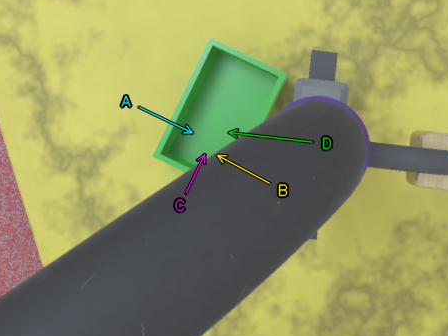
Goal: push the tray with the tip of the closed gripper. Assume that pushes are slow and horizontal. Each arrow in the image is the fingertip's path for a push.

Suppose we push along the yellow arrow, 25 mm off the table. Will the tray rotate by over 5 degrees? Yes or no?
Yes
